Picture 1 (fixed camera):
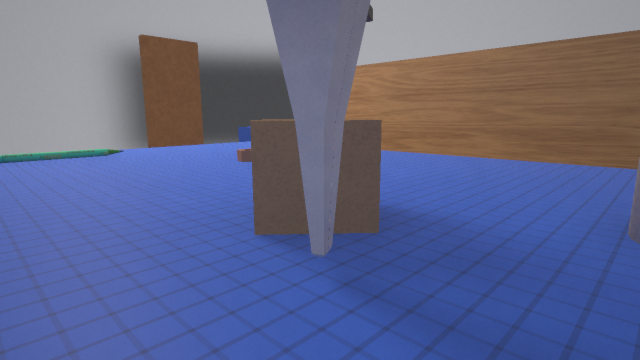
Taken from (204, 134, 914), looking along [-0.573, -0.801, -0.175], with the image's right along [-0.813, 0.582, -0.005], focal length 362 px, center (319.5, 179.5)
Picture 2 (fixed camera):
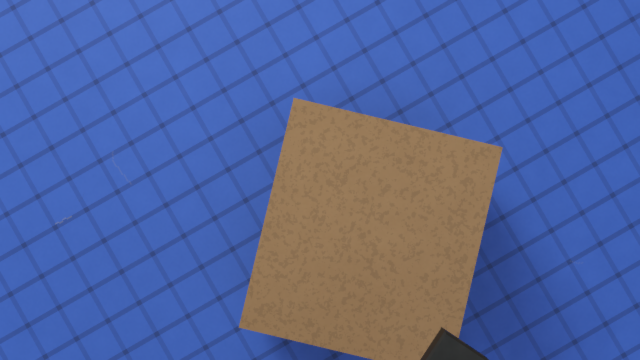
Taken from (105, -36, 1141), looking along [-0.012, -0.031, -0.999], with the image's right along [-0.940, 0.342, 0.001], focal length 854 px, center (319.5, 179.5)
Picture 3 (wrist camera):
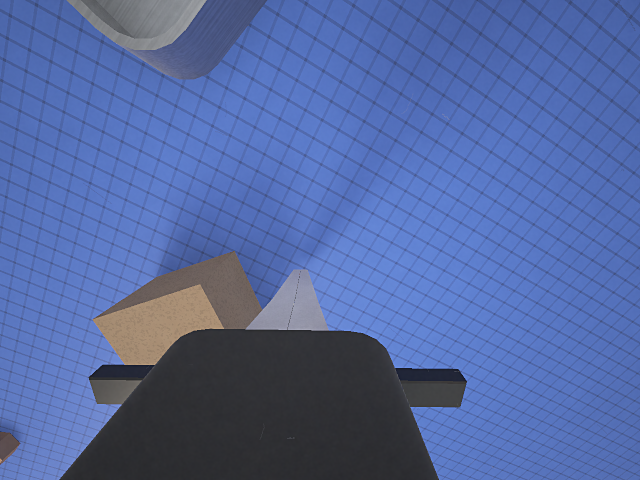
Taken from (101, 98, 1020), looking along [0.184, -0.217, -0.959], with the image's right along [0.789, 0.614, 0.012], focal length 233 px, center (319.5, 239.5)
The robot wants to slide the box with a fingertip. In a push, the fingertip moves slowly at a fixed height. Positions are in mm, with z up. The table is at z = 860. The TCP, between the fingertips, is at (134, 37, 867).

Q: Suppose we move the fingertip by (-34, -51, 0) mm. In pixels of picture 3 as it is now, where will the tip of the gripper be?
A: (222, 297)

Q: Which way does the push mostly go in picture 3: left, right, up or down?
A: left

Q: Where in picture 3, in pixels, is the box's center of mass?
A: (195, 317)

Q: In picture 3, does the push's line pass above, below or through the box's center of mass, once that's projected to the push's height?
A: Through it

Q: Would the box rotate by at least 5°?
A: No.

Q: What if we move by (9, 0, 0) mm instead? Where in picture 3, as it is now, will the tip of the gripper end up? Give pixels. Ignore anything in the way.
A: (310, 278)

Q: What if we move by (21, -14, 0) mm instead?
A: (312, 301)
